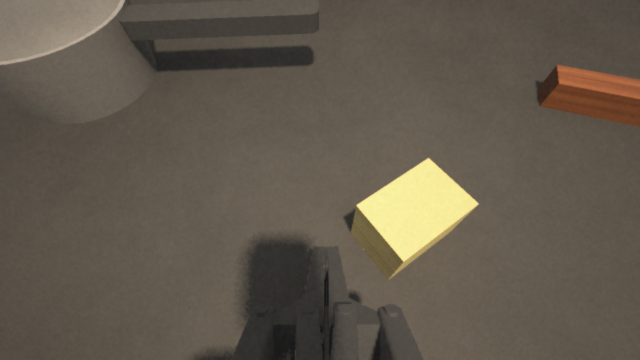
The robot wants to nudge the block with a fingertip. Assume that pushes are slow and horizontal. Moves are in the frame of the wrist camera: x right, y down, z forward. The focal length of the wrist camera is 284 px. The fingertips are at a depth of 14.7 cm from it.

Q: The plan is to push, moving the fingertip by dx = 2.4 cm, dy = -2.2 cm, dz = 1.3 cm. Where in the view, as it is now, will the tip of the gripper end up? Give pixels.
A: [368, 218]

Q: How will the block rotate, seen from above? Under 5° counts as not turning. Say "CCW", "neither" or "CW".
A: CW
